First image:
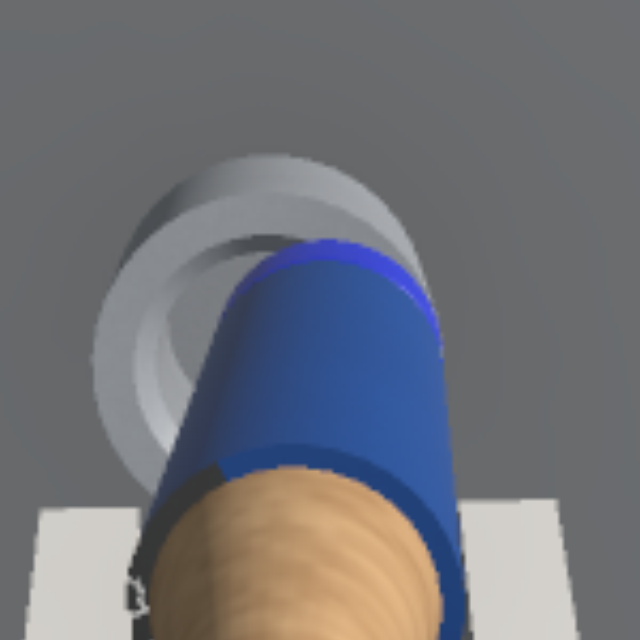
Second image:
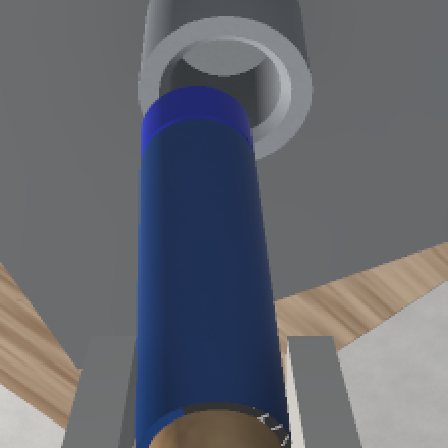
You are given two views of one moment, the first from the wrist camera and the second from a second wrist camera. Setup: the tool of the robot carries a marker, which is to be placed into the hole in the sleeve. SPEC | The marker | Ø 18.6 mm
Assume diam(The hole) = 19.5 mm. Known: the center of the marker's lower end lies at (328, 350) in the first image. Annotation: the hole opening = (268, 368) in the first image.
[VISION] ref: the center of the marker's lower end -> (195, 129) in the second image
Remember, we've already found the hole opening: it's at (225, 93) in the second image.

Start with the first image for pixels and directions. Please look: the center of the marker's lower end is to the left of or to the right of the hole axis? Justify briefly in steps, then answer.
Leading end at (328, 350), hole at (268, 368)
Gap along the axis ≈ 6.8 mm
Pushed straight in, it lands at (327, 334)
Its miss has a component of 58.8 px right
Scale that way ≈ 11.69 px/mm
Offset = 58.8 / 11.69 = 5.0 mm
Final answer: Right
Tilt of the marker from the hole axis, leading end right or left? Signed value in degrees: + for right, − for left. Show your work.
Leading end at (328, 350)
50 mm back along its center line: (307, 511)
If it were straight, that would be at (342, 510)
The difference has a component of 34.6 px left
At about 15.95 px/mm, that's 34.6 / 15.95 = 2.2 mm
Its back end leans asin(2.2 / 50) = 3° that way, so its leading end points right
Final answer: 3
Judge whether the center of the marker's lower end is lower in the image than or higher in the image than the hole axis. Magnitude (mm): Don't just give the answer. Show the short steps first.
Leading end at (328, 350), hole at (268, 368)
Gap along the axis ≈ 6.8 mm
Pushed straight in, it lands at (327, 334)
Its miss has a component of 34.6 px toward the top of the picture
Scale that way ≈ 11.52 px/mm
Offset = 34.6 / 11.52 = 3.0 mm
Final answer: Higher, 3.0 mm
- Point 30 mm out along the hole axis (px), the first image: (265, 453)
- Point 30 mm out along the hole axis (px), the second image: (227, 197)
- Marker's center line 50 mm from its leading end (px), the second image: (207, 337)
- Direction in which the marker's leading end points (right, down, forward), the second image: [-0.04, -0.51, 0.86]
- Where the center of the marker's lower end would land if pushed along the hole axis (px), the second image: (196, 107)
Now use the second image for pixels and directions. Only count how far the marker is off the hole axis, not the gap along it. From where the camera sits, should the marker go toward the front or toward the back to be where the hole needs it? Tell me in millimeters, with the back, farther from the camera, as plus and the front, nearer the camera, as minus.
-2.9 mm
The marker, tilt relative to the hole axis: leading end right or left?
Left
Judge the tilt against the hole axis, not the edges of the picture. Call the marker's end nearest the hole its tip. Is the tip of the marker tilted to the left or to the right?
The tip is tilted to the left.
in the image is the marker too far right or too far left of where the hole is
too far left
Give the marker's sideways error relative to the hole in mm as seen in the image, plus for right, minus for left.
-5.1 mm
